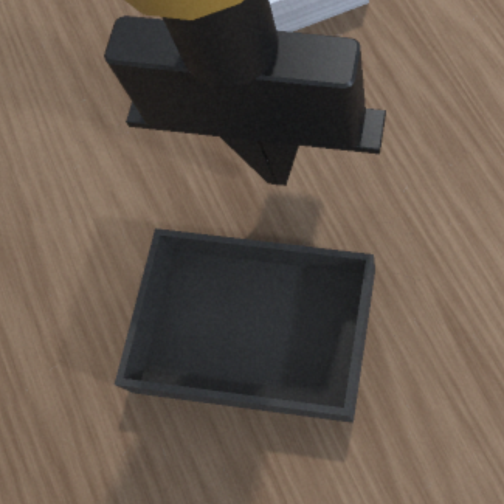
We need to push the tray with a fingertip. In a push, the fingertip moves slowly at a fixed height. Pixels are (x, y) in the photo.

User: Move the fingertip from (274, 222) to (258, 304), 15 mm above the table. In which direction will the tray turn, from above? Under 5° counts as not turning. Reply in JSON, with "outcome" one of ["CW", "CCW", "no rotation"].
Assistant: {"outcome": "no rotation"}
